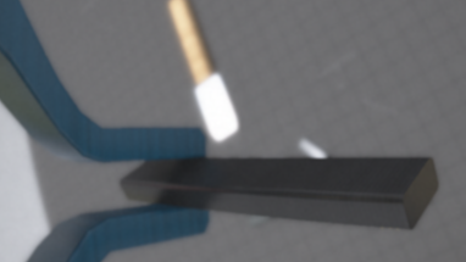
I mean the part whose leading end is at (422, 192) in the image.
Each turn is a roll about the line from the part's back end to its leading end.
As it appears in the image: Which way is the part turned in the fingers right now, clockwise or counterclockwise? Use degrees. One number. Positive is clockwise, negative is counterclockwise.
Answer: -27
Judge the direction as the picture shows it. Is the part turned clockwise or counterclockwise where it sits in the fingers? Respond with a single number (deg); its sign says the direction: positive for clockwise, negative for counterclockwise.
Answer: -27
